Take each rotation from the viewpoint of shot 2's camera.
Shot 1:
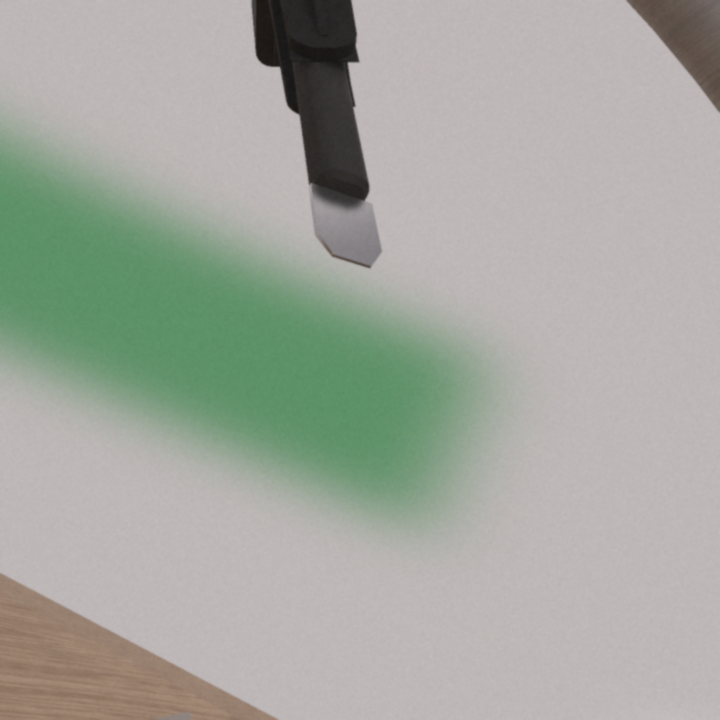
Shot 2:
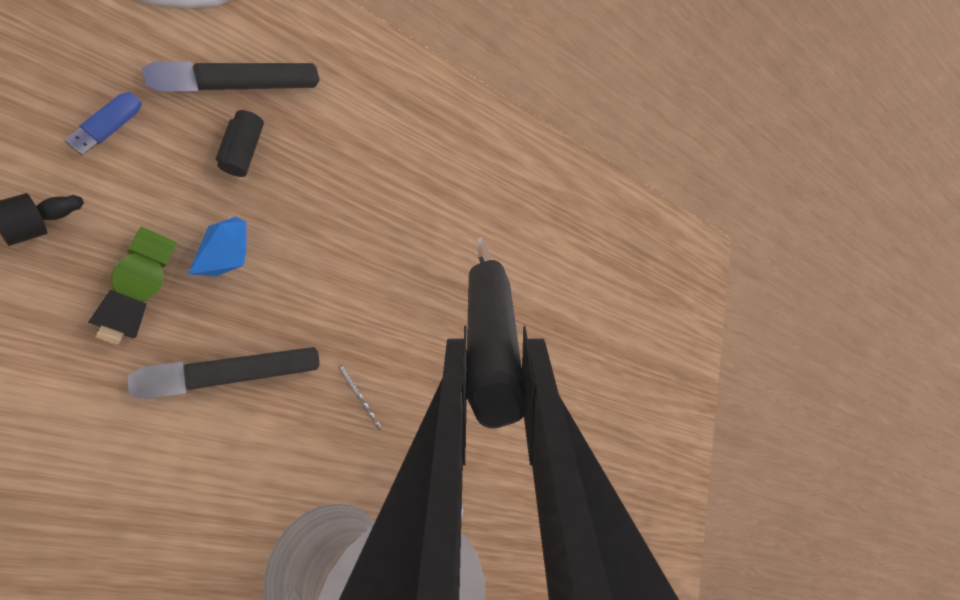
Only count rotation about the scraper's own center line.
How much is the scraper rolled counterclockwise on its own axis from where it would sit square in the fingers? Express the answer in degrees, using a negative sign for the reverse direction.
21
